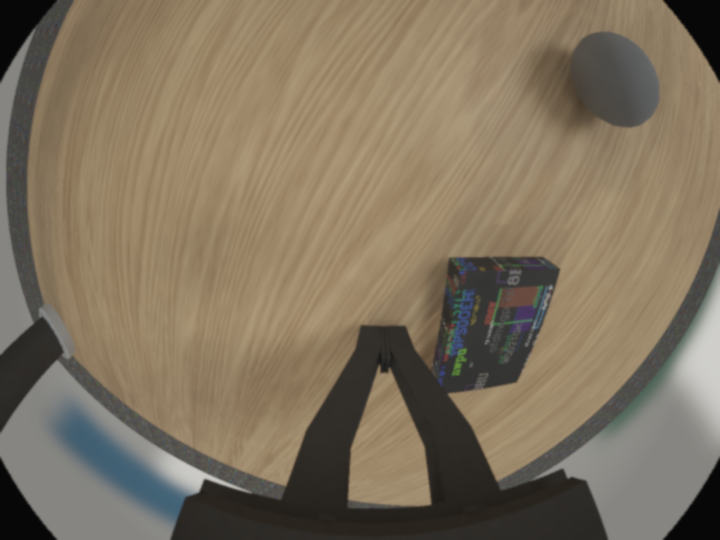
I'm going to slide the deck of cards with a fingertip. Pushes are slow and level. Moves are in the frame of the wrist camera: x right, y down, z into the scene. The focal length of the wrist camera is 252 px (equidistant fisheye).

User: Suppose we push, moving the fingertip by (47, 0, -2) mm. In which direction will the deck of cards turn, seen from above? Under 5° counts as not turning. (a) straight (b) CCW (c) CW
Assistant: a
